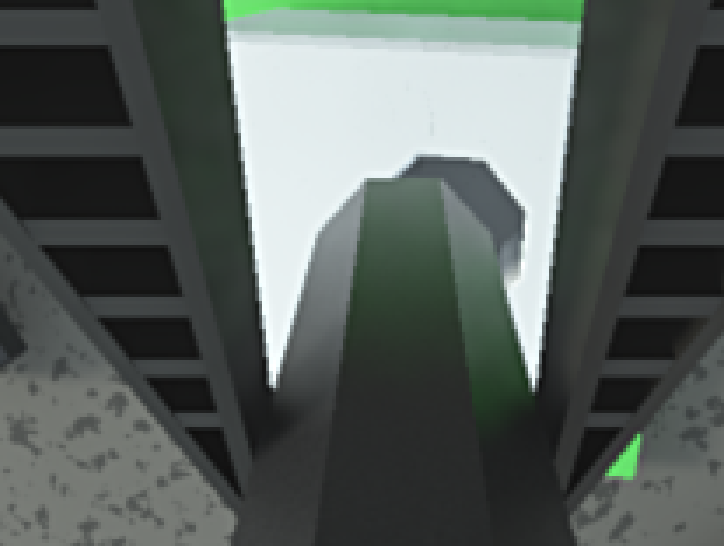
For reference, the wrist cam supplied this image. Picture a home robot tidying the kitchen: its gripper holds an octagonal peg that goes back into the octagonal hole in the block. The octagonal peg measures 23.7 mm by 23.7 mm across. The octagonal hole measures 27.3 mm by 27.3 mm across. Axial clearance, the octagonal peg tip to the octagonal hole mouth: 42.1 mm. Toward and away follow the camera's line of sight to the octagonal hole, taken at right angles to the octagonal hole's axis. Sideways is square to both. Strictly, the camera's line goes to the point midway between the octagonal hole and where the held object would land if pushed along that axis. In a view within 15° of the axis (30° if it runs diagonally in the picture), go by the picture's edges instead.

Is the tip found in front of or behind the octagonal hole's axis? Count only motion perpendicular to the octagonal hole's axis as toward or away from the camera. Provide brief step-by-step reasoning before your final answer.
Tip at (403, 266), octagonal hole at (446, 240)
Gap along the axis ≈ 42.1 mm
Pushed straight in, it lands at (446, 200)
Its miss has a component of 32.3 px toward the viewer
Scale that way ≈ 5.78 px/mm
Offset = 32.3 / 5.78 = 5.6 mm
=> In front

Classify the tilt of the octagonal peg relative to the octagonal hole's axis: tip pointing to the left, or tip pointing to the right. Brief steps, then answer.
Tip at (403, 266)
50 mm back along its center line: (403, 406)
If it were straight, that would be at (313, 402)
The difference has a component of 78.5 px to the right
At about 10.07 px/mm, that's 78.5 / 10.07 = 7.8 mm
Its tail end leans asin(7.8 / 50) = 9° that way, so its tip points to the left
=> Left

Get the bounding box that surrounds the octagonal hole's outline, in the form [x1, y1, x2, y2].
[371, 156, 525, 317]
